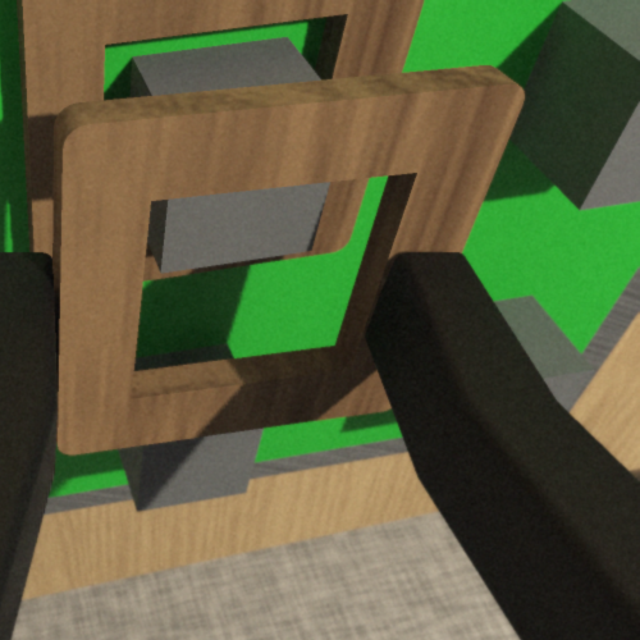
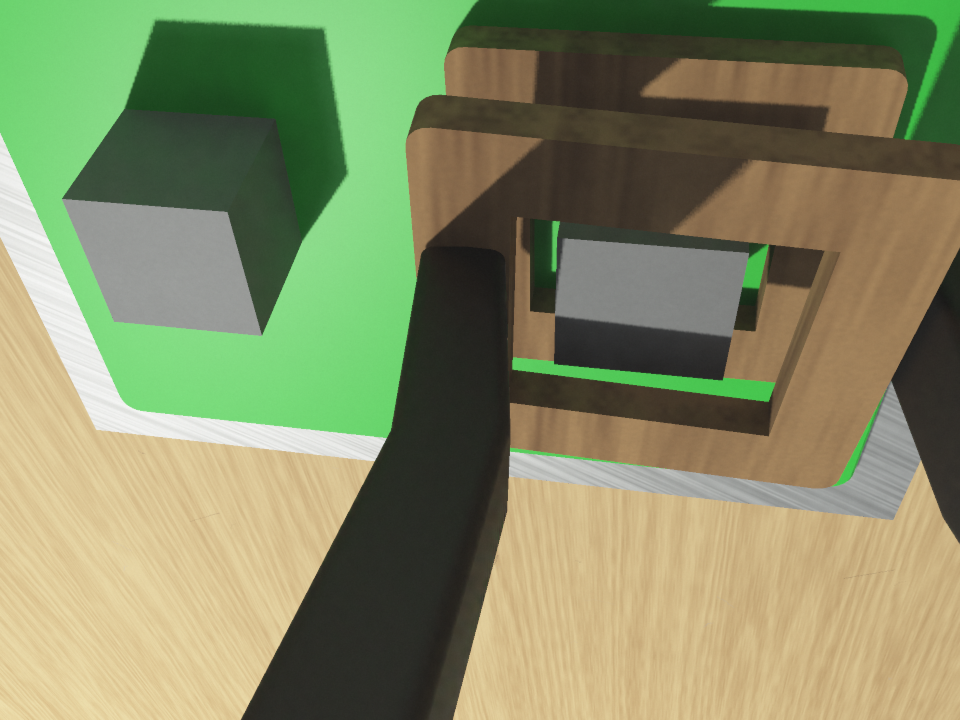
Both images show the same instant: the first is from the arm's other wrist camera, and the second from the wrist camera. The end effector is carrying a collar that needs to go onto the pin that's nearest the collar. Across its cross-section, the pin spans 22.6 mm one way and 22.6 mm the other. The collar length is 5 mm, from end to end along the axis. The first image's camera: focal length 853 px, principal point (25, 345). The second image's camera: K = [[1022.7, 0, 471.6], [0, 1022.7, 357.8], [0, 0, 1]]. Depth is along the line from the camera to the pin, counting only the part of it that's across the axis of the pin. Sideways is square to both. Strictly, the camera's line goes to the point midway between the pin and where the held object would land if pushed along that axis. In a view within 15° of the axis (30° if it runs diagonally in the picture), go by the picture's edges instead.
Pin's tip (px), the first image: (248, 199)
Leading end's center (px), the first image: (247, 270)
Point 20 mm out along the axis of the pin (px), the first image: (306, 301)
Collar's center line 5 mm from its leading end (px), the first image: (261, 293)
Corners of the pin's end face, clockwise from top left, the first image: (174, 138), (348, 114), (311, 250), (160, 273)
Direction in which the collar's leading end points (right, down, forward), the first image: [-0.17, -0.67, 0.73]
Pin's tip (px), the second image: (644, 312)
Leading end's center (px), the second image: (654, 301)
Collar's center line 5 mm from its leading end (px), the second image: (652, 334)
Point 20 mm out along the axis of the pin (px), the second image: (634, 436)
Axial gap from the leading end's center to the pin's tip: 5.7 mm
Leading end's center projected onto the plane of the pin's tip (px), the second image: (657, 268)
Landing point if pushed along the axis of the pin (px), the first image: (233, 243)
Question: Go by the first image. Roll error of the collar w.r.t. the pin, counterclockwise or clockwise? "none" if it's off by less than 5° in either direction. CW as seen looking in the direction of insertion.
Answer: none
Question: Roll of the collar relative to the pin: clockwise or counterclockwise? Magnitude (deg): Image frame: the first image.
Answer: Clockwise, 2°
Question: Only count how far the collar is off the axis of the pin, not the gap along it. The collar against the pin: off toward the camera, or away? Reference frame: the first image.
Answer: away
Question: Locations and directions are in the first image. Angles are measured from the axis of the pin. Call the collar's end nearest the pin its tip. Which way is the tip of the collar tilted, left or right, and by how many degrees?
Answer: Left, 2 degrees
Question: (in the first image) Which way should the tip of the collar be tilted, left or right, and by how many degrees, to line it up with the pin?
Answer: Right, 2 degrees
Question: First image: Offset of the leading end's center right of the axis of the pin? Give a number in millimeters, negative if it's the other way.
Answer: -4.5
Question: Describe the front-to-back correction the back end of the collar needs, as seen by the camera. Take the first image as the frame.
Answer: Leaning away from the camera
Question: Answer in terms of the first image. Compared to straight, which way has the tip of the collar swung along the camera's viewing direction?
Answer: Away from the camera
